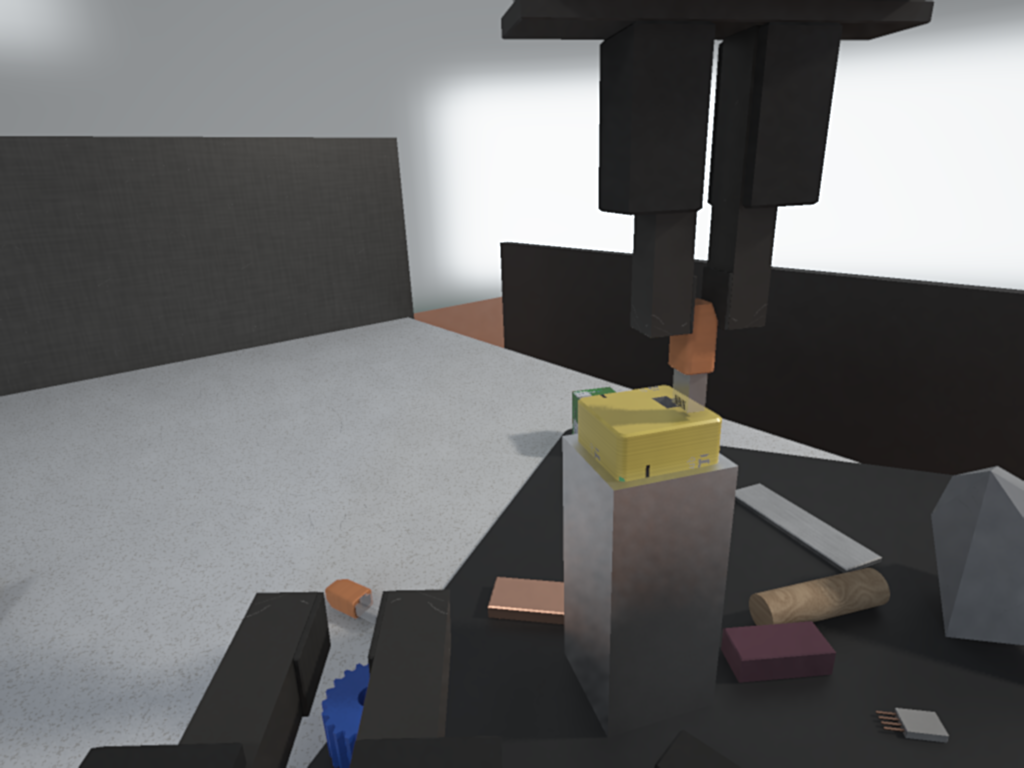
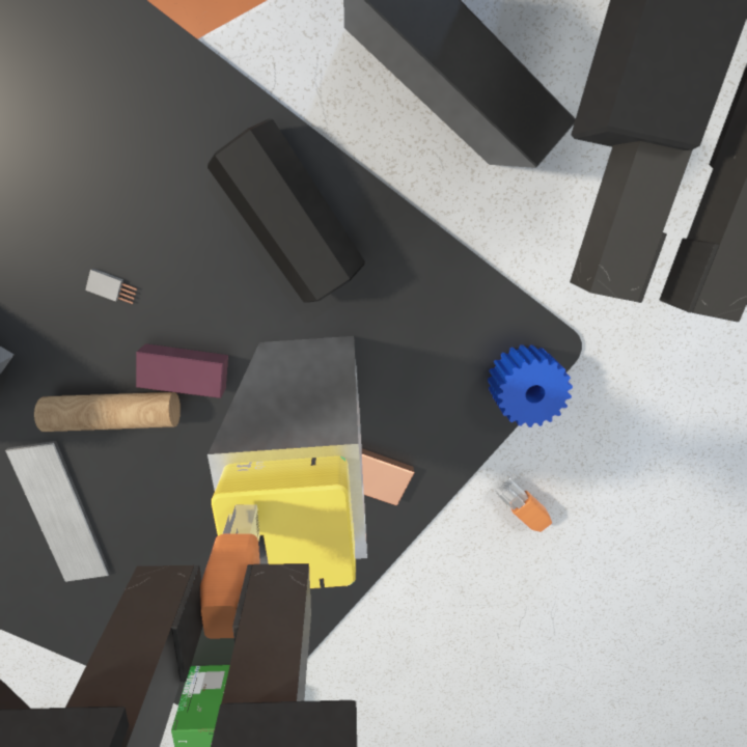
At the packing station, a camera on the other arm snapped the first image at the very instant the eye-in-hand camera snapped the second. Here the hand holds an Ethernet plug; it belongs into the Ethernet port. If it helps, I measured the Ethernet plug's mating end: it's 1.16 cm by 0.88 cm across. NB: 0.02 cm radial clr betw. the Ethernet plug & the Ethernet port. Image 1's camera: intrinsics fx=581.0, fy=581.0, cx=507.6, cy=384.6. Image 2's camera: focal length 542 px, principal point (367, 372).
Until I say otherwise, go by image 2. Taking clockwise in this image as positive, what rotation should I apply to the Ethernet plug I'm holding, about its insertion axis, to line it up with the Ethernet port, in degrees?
-4°
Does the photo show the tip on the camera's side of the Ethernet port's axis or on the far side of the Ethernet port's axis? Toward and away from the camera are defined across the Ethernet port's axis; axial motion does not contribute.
Camera's side
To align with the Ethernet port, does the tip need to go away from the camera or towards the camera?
Away
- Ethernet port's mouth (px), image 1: (666, 402)
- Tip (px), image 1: (687, 406)
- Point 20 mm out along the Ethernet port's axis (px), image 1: (669, 353)
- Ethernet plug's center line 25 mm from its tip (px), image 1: (692, 341)
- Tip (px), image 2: (247, 520)
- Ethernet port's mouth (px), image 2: (255, 550)
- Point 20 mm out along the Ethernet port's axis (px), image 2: (244, 597)
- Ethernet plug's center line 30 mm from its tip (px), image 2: (228, 593)
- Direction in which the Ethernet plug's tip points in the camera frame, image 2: [-0.04, -0.37, 0.93]
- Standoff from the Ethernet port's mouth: 4 mm
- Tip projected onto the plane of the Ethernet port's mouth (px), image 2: (249, 513)
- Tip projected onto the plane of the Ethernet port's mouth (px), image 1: (687, 415)
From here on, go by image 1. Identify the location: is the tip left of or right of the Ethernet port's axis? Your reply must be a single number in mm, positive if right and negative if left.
8
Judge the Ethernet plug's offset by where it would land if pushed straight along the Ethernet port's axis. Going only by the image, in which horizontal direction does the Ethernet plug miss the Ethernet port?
Rightward
